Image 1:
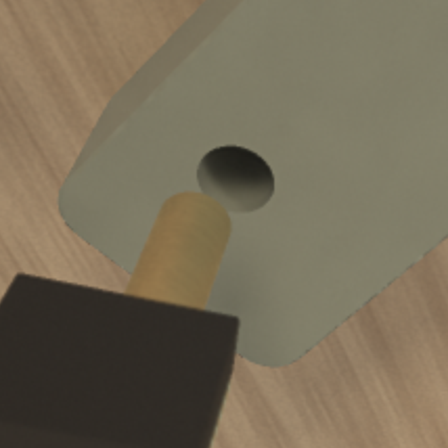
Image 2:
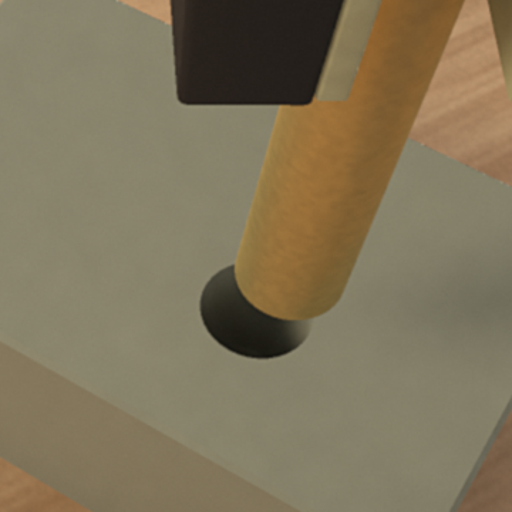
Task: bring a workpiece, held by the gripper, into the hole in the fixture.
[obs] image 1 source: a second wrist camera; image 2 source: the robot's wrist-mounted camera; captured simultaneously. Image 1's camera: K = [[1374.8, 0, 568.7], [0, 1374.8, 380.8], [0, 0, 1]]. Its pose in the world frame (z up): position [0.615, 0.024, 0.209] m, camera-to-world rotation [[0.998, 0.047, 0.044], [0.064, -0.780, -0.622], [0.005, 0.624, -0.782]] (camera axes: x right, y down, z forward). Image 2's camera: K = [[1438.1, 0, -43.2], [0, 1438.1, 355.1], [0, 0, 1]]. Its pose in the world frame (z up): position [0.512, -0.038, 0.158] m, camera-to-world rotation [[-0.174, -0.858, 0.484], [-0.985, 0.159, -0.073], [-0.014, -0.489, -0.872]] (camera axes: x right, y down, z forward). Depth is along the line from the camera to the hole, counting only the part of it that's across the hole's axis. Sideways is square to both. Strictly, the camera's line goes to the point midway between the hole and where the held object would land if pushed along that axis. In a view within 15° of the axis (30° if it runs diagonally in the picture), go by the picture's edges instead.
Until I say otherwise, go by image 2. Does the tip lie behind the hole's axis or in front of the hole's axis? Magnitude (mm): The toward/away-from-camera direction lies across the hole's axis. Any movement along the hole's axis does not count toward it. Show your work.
Image 2: tip at (288, 276), hole at (256, 309)
Image 1: tip at (196, 220), hole at (235, 179)
Let g be the gap along the axis, d the offset away from image 2's camera, and s the offset to the right in image 2
s ≈ 1.8 mm
In image 2 it looks 3.5 mm out along the axis: 0.54 g + 0.84 d - 0.01 s = 3.5
In image 1 it looks -3.0 mm across the axis (right is positive): 0.98 d - 0.18 s = -3.0
Solving: g = 10.8 mm, d = -2.7 mm
Final answer: in front, 2.7 mm
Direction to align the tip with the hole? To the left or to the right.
left
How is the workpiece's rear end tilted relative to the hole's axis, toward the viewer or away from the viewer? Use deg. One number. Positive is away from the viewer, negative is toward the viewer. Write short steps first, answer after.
If it were straight, the workpiece would be seen about 34° from end-on
It's seen about 34° from end-on
Its rear end leans 34 - 34 = 0°
Final answer: 0
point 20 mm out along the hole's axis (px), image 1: (206, 260)
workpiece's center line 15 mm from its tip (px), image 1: (171, 285)
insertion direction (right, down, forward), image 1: [-0.01, -0.62, 0.78]
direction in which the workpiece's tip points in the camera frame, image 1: [-0.01, -0.62, 0.78]
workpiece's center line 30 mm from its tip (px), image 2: (371, 38)
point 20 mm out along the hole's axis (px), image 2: (297, 182)
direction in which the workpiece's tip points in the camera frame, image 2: [0.01, 0.49, 0.87]
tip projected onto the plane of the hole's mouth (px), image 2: (267, 338)
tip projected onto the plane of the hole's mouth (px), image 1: (212, 179)
